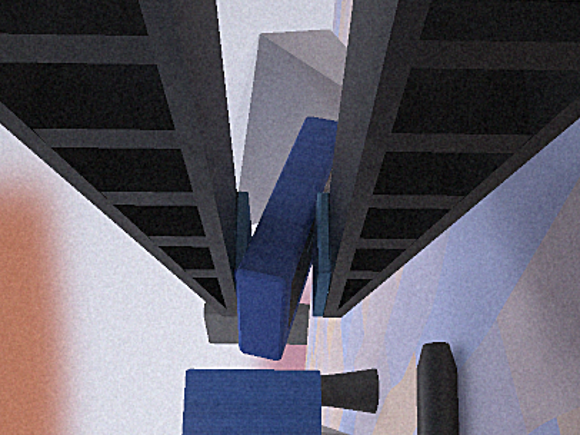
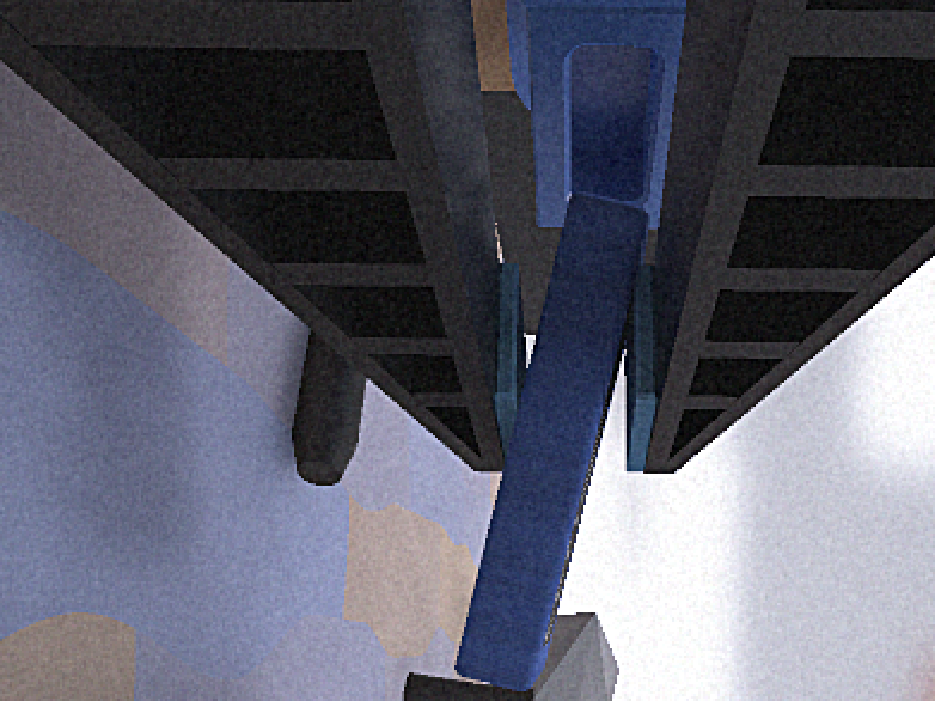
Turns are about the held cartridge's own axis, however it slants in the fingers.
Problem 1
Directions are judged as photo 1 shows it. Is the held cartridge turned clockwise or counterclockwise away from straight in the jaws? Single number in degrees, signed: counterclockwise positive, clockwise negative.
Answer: -2
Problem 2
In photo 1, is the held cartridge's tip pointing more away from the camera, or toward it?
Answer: Toward
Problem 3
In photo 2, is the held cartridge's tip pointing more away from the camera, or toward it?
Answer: Away
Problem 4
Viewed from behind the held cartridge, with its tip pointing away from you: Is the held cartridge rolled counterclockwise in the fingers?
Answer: Yes
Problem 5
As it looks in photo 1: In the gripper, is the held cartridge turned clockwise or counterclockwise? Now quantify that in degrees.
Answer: Clockwise, 2 degrees
